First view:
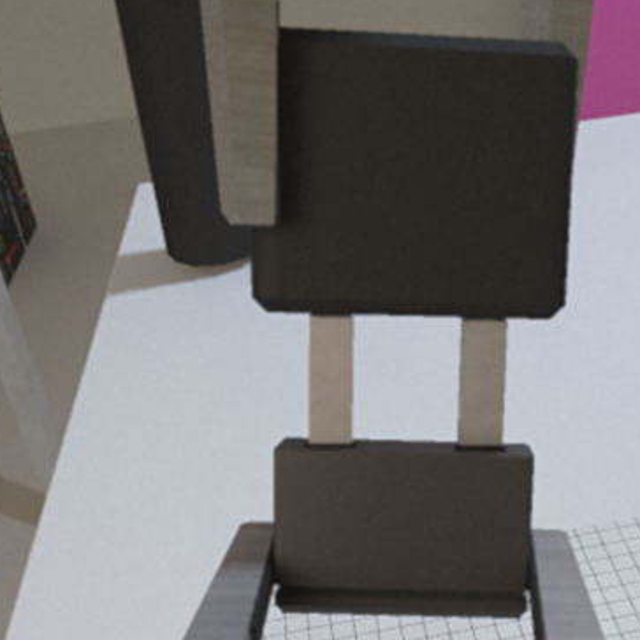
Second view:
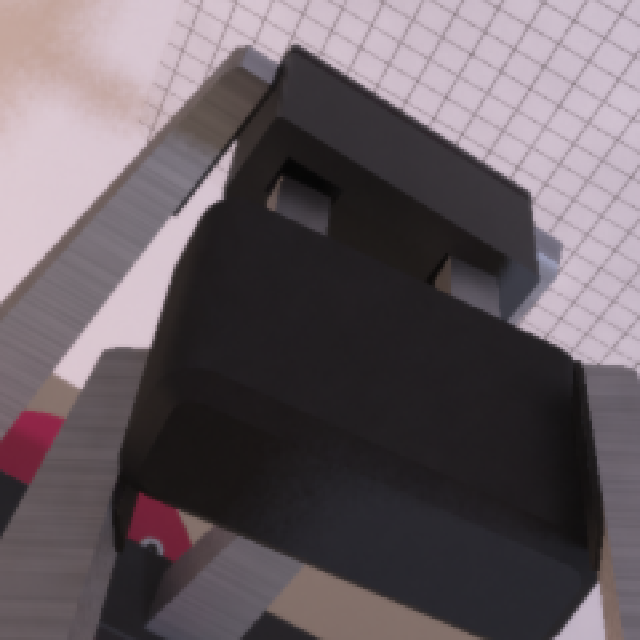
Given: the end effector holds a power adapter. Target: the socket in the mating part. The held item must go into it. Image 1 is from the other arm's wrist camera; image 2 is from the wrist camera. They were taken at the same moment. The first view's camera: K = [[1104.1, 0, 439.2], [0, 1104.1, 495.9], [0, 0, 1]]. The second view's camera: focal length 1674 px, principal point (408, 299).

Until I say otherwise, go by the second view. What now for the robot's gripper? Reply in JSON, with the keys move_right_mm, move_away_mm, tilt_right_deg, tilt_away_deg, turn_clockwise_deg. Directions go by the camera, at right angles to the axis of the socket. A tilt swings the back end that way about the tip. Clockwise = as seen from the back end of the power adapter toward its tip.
{"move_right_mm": -0.1, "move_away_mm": 0.1, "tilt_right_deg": 0, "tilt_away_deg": 0, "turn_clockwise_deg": 6}
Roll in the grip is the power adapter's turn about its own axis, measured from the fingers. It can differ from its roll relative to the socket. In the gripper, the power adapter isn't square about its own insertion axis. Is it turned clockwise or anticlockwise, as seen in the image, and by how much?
clockwise, 26.2°
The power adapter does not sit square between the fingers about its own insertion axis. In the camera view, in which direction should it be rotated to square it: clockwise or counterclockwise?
Counterclockwise
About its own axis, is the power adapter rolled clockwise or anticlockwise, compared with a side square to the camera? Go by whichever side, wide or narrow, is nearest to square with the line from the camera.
clockwise
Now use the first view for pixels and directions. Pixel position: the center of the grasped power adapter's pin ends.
(405, 445)
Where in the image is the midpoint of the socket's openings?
(405, 446)
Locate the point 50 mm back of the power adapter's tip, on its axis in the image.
(413, 86)
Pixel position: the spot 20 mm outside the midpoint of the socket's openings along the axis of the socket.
(408, 308)
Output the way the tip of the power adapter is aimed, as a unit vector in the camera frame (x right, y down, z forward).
[-0.03, 0.98, 0.20]
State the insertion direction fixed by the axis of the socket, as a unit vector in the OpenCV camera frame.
[-0.03, 0.98, 0.20]
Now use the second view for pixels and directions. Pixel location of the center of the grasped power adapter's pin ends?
(383, 238)
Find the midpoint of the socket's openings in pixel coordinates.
(382, 238)
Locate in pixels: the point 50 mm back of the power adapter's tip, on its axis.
(366, 491)
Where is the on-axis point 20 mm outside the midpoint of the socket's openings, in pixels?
(376, 324)
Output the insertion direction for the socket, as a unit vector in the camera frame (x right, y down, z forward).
[0.02, -0.49, 0.87]
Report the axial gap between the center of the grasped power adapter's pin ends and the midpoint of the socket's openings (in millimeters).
0.2 mm
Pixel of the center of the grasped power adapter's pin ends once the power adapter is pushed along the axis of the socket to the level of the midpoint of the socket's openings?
(383, 237)
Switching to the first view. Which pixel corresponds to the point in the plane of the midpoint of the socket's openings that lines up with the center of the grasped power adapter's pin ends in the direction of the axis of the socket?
(405, 446)
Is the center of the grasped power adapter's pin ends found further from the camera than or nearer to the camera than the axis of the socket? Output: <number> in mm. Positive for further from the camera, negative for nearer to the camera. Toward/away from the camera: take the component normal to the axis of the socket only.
0.2
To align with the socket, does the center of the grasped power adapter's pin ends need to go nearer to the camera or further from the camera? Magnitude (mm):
nearer, 0.2 mm
